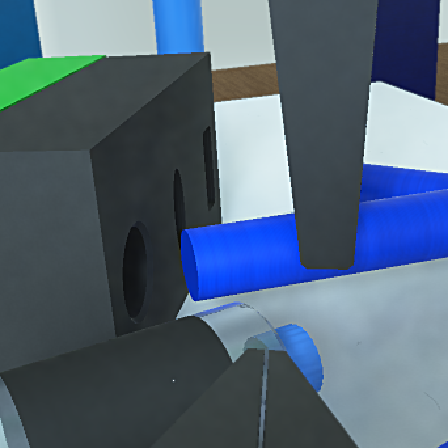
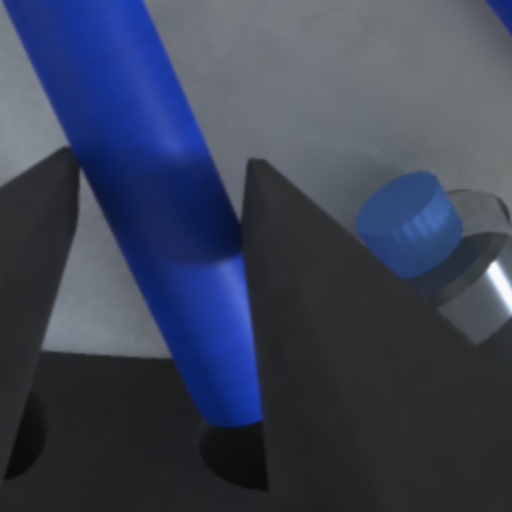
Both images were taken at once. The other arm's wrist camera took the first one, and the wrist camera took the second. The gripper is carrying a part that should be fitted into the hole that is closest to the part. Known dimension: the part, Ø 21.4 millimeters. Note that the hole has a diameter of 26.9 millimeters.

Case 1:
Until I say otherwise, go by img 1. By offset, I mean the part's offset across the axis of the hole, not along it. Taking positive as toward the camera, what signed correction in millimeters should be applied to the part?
+5 mm
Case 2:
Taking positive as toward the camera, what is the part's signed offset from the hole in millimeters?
-5 mm
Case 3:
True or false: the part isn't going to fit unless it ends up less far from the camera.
True
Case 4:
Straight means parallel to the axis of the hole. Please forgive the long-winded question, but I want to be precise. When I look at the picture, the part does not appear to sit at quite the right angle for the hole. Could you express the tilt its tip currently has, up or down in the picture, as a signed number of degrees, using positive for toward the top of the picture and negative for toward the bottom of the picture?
-10°
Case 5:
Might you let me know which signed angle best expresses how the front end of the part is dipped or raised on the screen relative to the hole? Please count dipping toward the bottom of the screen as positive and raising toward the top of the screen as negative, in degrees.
+10°
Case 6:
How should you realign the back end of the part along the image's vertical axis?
Tilt it down
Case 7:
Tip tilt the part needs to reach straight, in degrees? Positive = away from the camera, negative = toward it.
+25°
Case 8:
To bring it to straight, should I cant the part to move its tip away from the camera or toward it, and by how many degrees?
Tip away from the camera, 25°
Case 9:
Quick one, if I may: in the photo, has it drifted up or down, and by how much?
Up, 2 mm
